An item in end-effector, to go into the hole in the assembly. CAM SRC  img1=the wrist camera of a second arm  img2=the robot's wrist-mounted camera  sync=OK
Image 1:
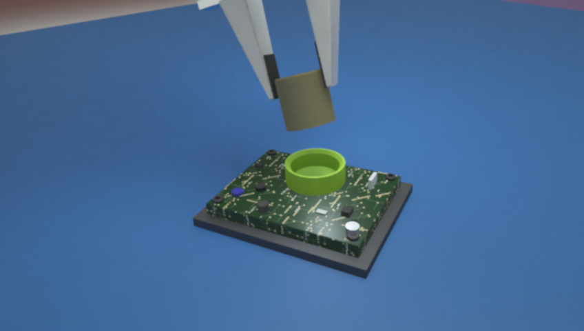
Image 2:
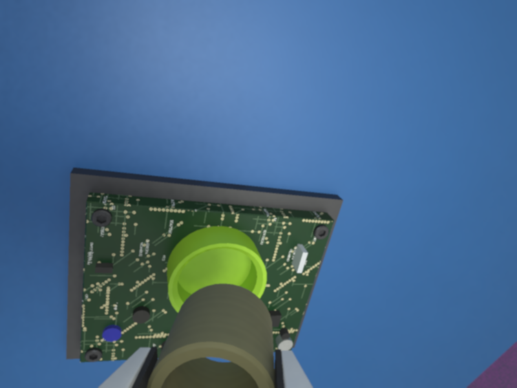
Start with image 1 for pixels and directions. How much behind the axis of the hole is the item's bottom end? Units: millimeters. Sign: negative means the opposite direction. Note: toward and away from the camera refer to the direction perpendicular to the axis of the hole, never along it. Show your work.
Image 1: leading end at (311, 124), hole at (314, 162)
Image 2: leading end at (224, 328), hole at (219, 285)
Let g be the gap along the axis, d the offset away from image 1's camera, and s the offset to the right in image 1
s ≈ -1.5 mm
In image 1 it looks 23.2 mm out along the axis: 0.87 g + 0.49 d = 23.2
In image 2 it looks 13.5 mm out along the axis: 0.64 g - 0.76 d - 0.07 s = 13.5
Solving: g = 24.8 mm, d = 3.3 mm
Answer: 3.3
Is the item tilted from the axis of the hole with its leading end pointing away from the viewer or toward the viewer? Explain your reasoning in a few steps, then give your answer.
If it were straight, the item would be seen about 65° from end-on
It's seen about 83° from end-on
Its tail end leans 83 - 65 = 18° away from the viewer, so its leading end points toward the viewer
Answer: Toward
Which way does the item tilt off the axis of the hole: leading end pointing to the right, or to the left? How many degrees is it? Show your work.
Leading end at (311, 124)
30 mm back along its center line: (300, 76)
If it were straight, that would be at (309, 78)
The difference has a component of 9.7 px to the left
At about 1.68 px/mm, that's 9.7 / 1.68 = 5.8 mm
Its tail end leans asin(5.8 / 30) = 11° that way, so its leading end points to the right
Answer: Right, 11 degrees
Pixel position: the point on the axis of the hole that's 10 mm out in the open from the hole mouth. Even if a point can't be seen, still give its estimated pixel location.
(314, 148)
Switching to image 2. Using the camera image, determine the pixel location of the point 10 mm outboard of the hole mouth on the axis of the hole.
(223, 303)
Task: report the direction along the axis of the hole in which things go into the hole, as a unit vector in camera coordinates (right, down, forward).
[-0.26, -0.41, 0.87]
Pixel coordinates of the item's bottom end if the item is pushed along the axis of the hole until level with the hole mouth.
(212, 280)
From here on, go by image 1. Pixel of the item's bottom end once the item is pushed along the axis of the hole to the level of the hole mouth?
(312, 159)
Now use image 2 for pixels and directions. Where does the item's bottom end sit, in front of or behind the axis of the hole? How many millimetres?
In front, 3.1 mm
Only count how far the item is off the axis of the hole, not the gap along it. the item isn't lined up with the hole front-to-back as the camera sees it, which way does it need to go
back, away from the camera
